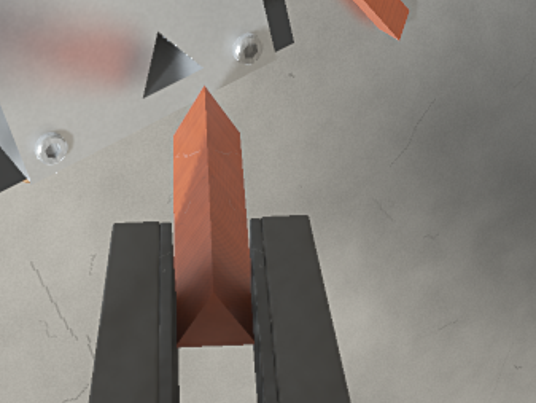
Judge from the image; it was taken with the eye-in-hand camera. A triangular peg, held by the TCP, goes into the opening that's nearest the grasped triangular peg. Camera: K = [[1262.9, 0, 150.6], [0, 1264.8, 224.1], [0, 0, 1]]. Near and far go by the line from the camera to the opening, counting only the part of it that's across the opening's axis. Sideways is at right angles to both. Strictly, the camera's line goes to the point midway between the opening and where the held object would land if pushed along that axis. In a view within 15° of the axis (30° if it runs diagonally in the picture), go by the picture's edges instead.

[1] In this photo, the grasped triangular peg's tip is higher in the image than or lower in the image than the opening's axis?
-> Lower

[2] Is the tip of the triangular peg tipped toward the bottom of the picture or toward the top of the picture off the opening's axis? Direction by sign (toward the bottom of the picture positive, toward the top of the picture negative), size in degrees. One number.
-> -24

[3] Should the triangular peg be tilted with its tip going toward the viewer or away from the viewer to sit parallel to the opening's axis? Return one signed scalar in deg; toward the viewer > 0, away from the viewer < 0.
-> 14

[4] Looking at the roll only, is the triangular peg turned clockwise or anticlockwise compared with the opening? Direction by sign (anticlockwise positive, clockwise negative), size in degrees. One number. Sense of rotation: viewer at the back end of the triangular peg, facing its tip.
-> -11

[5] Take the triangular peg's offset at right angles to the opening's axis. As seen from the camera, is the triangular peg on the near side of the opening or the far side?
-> far
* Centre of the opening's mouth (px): (168, 66)
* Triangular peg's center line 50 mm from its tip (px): (214, 310)
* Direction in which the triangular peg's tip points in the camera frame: [0.01, -0.62, 0.78]
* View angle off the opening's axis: 35 degrees
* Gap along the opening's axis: 13.9 mm
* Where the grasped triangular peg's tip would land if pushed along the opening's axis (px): (170, 88)
